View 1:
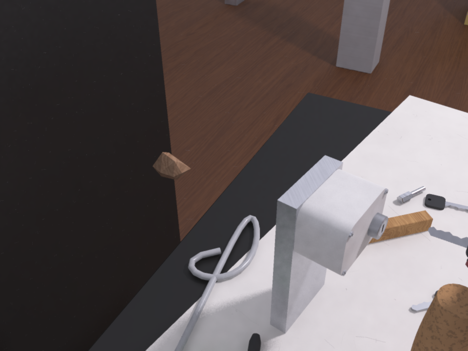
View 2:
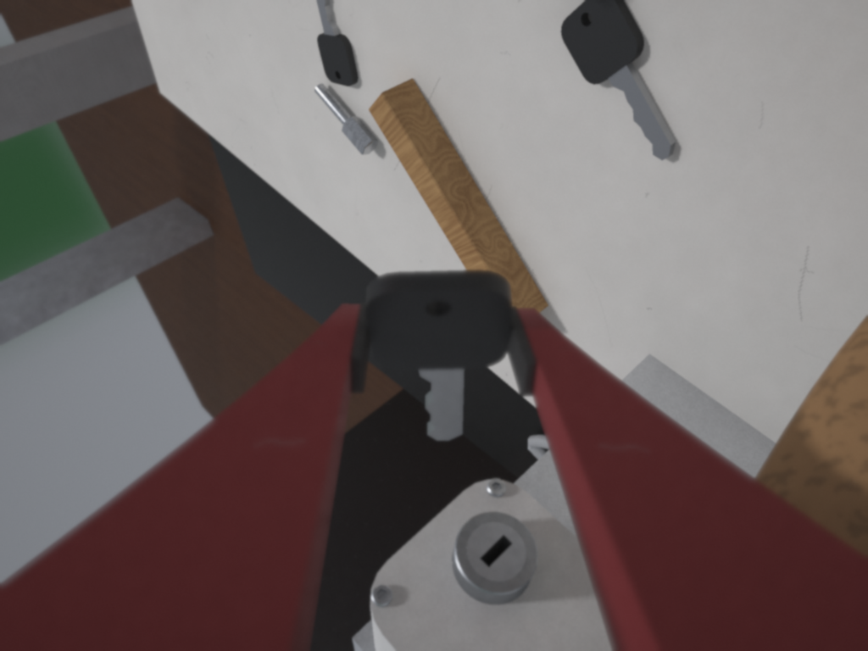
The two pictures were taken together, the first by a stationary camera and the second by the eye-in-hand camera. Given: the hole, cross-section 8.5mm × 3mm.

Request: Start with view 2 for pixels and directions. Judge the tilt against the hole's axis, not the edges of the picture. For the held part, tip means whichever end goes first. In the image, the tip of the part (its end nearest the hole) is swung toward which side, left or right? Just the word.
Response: right
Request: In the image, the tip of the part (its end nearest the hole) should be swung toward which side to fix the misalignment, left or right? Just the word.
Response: left
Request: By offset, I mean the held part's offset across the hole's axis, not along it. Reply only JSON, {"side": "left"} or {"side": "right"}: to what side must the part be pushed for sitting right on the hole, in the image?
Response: {"side": "right"}
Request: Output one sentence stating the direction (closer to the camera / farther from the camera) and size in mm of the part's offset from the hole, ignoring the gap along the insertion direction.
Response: The part is 11 mm farther from the camera.
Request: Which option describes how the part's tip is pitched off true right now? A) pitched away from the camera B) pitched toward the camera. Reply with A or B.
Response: A
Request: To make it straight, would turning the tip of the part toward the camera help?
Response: Yes
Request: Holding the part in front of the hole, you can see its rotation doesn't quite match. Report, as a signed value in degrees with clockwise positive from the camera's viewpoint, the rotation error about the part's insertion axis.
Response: +44 degrees
